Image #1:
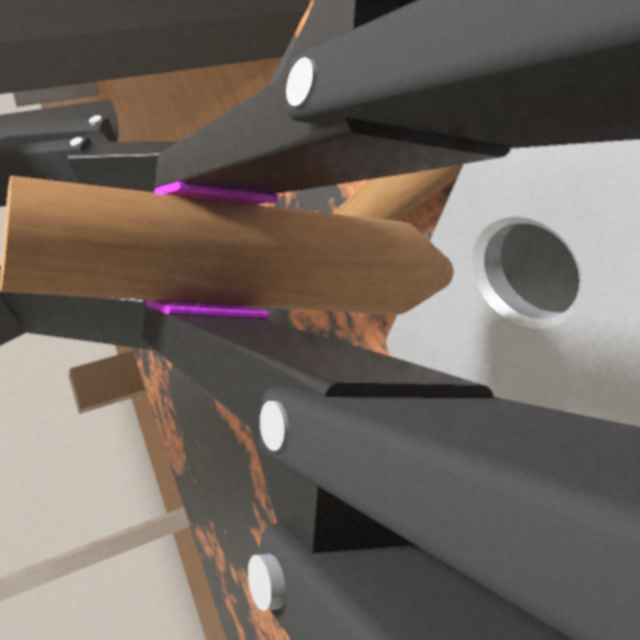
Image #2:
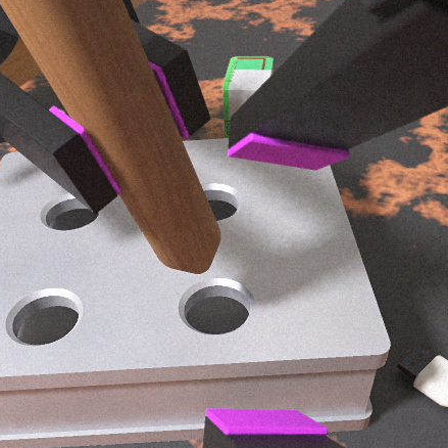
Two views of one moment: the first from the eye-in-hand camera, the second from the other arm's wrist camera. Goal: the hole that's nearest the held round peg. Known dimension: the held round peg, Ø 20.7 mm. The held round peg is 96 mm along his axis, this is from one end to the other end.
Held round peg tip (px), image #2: [199, 264]
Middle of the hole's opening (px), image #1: [522, 272]
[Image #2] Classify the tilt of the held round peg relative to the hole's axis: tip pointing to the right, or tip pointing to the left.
Right
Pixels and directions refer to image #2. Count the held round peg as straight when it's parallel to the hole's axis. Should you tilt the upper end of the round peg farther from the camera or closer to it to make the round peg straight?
farther
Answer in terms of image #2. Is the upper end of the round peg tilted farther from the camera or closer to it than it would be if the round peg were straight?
closer
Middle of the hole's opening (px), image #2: [216, 305]
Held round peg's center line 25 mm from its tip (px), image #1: [345, 263]
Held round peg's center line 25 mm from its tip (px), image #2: [174, 214]
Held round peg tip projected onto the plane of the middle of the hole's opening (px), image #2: [204, 313]
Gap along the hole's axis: 24 mm
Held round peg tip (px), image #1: [439, 272]
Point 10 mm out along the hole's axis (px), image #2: [215, 285]
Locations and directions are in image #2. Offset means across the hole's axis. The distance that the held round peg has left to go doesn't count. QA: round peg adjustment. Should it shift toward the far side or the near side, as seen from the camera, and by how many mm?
Far side, 4 mm
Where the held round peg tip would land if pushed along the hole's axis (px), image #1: [517, 249]
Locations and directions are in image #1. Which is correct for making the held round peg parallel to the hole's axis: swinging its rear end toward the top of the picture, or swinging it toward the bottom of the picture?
Down
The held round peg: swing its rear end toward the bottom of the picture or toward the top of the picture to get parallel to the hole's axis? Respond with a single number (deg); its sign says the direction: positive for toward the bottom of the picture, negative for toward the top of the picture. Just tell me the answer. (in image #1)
17
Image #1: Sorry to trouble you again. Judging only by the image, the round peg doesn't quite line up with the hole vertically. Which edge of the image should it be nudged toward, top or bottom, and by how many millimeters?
Bottom, 6 mm
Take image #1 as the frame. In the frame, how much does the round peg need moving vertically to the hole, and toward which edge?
6 mm, toward the bottom edge
